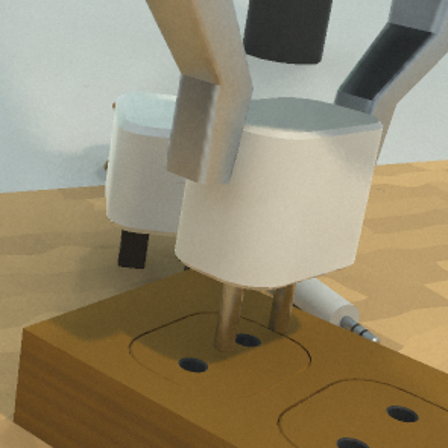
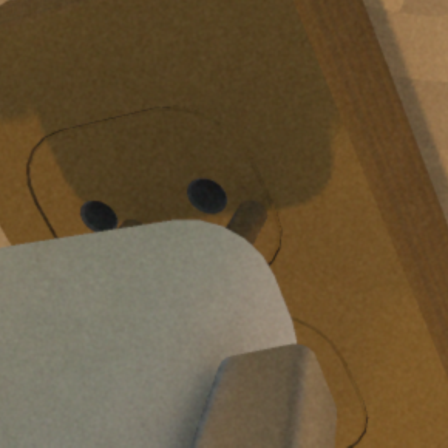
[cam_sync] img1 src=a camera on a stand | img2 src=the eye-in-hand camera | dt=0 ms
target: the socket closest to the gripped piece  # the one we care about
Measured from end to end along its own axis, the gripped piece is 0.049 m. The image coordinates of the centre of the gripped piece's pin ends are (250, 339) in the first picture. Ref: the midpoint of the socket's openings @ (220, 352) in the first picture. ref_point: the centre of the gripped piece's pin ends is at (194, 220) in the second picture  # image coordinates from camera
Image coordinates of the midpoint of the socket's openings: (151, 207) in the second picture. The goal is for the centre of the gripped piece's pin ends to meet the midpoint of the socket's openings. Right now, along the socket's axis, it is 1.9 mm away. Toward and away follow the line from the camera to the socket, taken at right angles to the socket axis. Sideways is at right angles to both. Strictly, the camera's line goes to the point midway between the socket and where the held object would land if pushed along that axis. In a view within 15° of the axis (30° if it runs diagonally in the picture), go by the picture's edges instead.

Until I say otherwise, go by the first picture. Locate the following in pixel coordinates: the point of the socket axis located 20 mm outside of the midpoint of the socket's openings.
(235, 264)

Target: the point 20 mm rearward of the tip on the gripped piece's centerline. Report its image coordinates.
(267, 251)

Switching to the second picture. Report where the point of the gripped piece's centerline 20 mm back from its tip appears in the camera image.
(122, 324)

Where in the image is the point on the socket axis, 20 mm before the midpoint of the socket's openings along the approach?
(70, 307)

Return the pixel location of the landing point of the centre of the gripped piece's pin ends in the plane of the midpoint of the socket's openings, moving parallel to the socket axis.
(199, 211)

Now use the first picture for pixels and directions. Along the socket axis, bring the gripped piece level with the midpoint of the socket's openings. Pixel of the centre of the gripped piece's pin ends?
(249, 347)

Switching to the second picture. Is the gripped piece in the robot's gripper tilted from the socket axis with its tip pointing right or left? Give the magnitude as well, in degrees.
0.5 deg left

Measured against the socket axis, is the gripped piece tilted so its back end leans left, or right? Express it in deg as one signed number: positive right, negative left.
0.5

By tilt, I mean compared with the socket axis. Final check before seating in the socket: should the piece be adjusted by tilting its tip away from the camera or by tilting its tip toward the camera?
It should be adjusted by tilting its tip 2.3° toward the camera.

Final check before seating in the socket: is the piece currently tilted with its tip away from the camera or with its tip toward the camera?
It is tilted with its tip 2.3° away from the camera.

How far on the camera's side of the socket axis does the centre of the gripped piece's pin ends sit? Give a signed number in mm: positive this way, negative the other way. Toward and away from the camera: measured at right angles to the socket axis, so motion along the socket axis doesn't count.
5

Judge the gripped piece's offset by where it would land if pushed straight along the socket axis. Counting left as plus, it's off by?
-6 mm

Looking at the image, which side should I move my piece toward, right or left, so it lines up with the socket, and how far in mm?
Left, 6 mm

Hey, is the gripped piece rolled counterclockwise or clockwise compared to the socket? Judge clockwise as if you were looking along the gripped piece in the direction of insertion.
Clockwise

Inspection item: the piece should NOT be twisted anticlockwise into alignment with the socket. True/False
False
